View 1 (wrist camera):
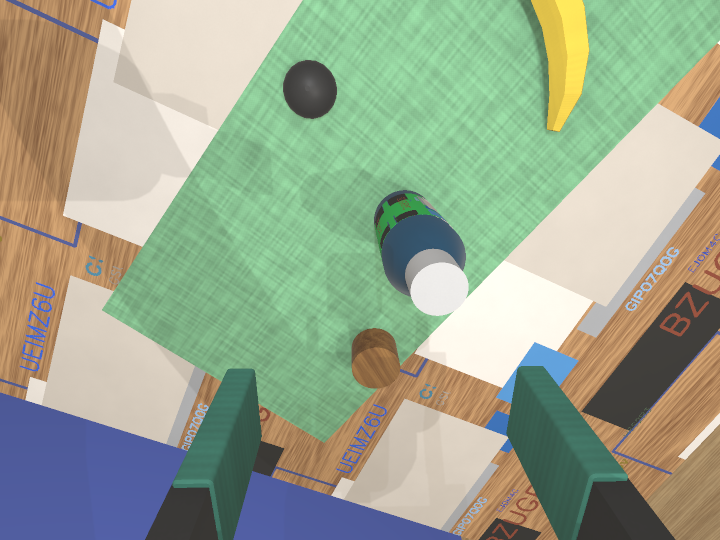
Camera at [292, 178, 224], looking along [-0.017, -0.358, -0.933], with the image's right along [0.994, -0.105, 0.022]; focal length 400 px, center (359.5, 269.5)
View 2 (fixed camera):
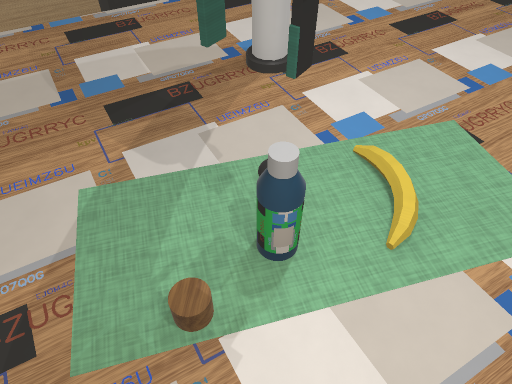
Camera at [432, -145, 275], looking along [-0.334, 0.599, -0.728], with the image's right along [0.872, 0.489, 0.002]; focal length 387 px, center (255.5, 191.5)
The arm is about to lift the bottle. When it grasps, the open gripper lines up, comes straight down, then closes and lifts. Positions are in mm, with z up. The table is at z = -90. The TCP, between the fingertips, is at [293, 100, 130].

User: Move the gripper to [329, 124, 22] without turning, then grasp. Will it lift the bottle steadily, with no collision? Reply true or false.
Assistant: false
